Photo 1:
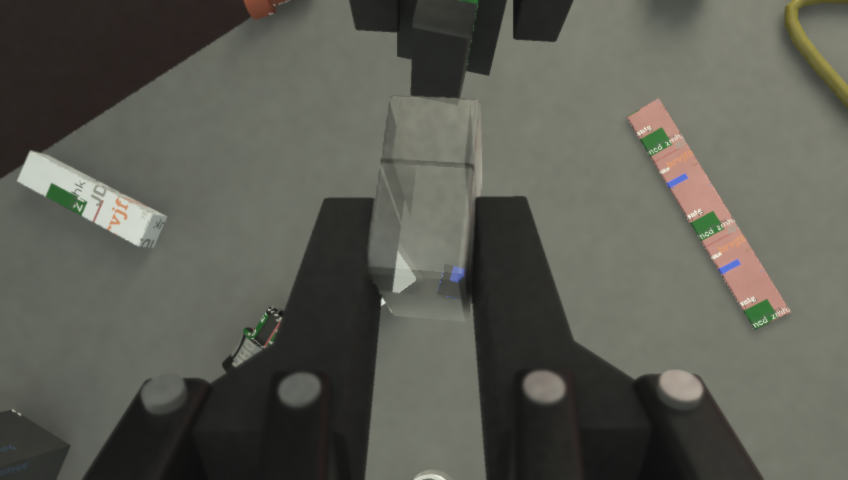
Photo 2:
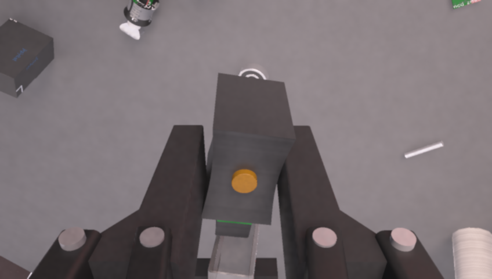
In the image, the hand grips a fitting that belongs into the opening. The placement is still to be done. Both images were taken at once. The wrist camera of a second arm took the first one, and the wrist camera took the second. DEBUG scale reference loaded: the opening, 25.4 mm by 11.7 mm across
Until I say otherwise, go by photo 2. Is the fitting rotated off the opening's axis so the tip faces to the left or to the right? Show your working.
Tip at (231, 209)
30 mm back along its center line: (246, 136)
If it were straight, that would be at (235, 134)
The difference has a component of 10.4 px to the right
At about 3.46 px/mm, that's 10.4 / 3.46 = 3.0 mm
Its tail end leans asin(3.0 / 30) = 6° that way, so its tip points to the left
Final answer: Left
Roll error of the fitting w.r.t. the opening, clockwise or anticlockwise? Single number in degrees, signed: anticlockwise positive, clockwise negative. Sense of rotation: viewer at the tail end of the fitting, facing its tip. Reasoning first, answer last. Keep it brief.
Across its tip, its midline runs from (217, 208) to (246, 211)
Matched to the opening, that would run from (217, 206) to (246, 212)
So it's rolled about 8° anticlockwise
Final answer: +8
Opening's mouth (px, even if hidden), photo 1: (440, 138)
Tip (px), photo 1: (436, 69)
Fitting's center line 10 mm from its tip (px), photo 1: (447, 26)
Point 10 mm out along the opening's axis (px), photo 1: (446, 91)
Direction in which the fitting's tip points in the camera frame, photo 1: [-0.20, 0.93, -0.31]
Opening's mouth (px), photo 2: (236, 239)
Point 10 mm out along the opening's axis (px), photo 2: (237, 220)
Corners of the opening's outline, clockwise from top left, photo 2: (226, 212), (256, 216), (248, 272), (213, 267)
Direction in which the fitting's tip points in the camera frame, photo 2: [-0.17, 0.80, 0.57]
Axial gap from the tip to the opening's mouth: 14.6 mm
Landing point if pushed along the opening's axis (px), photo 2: (230, 239)
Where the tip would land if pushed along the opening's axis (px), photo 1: (428, 138)
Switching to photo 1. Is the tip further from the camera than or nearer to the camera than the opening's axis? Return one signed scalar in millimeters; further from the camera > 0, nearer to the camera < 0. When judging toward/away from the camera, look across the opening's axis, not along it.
+0.2
